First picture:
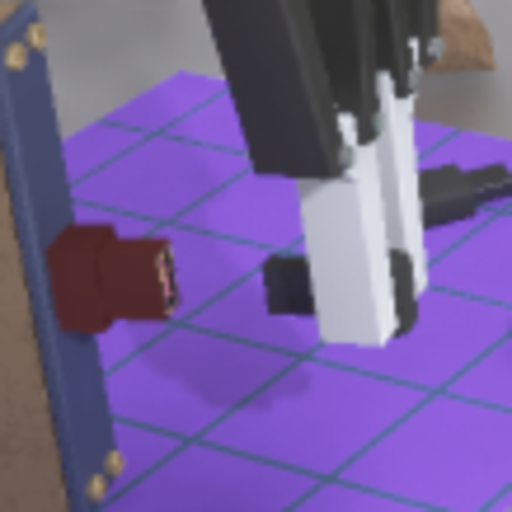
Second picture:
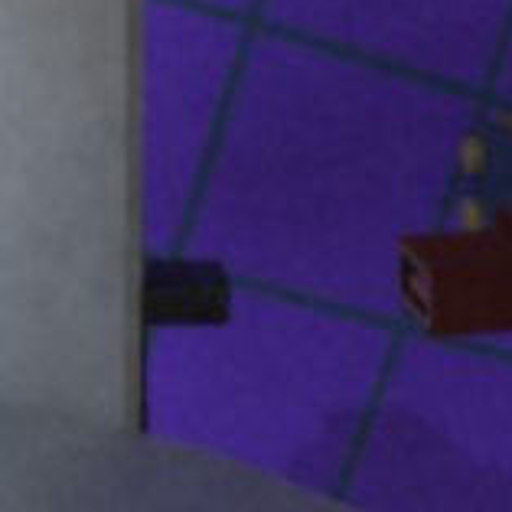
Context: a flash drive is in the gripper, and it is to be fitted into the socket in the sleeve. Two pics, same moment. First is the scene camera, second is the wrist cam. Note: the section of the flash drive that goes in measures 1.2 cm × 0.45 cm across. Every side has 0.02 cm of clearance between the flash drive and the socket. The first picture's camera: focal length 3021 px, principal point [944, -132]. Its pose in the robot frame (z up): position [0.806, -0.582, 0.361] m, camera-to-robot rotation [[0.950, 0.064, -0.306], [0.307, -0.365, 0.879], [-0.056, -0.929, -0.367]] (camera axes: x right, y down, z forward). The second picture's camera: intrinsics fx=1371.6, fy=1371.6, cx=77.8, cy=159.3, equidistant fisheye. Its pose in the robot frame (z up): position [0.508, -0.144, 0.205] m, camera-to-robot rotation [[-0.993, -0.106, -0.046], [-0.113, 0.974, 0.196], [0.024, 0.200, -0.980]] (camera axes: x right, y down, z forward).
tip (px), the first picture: [268, 283]
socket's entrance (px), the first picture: [168, 280]
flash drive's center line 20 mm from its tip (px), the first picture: [357, 290]
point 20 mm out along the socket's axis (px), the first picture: [258, 282]
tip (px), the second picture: [225, 291]
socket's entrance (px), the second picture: [414, 284]
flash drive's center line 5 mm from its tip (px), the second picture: [181, 291]
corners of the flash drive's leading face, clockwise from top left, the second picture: [220, 258], [231, 287], [230, 326], [219, 295]
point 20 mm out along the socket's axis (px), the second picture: [246, 295]
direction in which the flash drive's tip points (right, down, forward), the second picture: [1.00, 0.00, 0.00]
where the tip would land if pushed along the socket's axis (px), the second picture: [414, 279]
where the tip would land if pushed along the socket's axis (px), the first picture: [166, 281]

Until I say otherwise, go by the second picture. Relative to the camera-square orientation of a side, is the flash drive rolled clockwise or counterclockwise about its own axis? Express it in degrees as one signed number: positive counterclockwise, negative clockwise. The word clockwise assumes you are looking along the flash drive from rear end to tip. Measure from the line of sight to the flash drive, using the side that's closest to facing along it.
-16

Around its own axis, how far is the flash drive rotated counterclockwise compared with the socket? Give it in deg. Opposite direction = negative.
1

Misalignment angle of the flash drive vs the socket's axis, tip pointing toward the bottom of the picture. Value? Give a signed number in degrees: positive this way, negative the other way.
3

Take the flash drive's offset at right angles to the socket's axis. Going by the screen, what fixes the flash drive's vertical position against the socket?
Bring it lower

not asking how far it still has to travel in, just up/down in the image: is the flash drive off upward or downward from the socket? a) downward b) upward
b
